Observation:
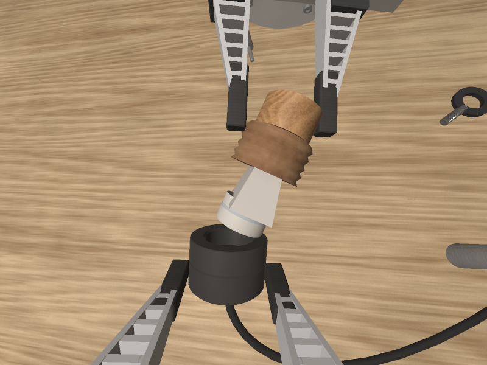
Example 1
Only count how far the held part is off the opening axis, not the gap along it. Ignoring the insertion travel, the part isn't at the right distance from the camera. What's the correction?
Move it farther from the camera.
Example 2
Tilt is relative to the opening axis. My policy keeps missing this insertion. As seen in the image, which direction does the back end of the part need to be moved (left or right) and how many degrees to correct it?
Left, 21.0 degrees
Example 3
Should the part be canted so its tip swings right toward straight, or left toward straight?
Right
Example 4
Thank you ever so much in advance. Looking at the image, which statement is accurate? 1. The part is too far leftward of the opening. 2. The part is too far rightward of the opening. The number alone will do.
2
